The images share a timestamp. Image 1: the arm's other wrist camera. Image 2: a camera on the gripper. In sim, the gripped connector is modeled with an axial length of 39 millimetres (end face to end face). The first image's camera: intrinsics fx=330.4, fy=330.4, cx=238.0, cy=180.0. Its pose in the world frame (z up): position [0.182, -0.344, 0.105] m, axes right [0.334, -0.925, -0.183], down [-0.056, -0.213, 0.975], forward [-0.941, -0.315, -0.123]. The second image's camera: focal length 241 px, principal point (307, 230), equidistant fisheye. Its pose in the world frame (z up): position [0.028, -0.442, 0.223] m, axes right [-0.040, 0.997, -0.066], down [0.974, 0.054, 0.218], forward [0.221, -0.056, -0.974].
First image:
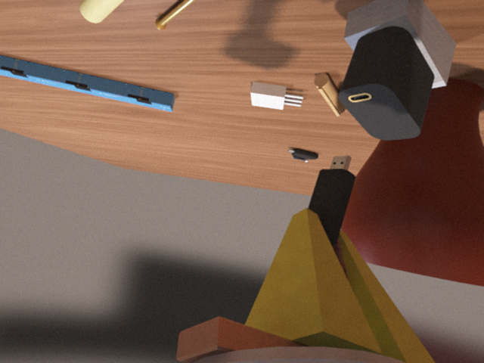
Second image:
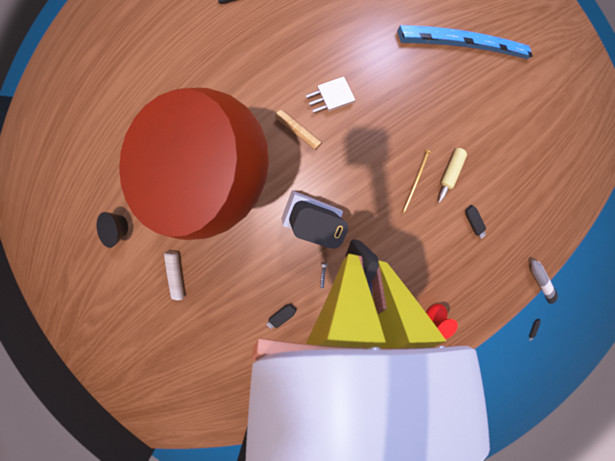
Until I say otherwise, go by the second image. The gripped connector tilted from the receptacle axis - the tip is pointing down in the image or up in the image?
down

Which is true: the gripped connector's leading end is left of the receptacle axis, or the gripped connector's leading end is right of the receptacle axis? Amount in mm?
left, 0.7 mm

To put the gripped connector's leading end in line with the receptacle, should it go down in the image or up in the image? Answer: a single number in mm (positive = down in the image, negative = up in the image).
-0.5

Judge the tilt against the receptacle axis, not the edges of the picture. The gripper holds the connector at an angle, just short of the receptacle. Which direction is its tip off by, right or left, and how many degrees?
Right, 3 degrees

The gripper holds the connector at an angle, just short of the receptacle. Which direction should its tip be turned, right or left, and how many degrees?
Left, 3 degrees
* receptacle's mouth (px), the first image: (359, 97)
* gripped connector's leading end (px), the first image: (342, 156)
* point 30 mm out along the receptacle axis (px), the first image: (339, 159)
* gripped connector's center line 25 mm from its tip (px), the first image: (324, 215)
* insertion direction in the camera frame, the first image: [0.37, -0.89, 0.27]
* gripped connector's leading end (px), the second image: (350, 246)
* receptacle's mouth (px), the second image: (338, 232)
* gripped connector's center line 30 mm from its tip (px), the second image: (365, 264)
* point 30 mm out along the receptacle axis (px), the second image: (351, 246)
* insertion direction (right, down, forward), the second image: [-0.17, -0.30, 0.94]
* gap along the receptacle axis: 28.8 mm
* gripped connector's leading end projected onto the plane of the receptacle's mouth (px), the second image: (337, 232)
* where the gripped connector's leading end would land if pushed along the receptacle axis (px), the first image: (361, 97)
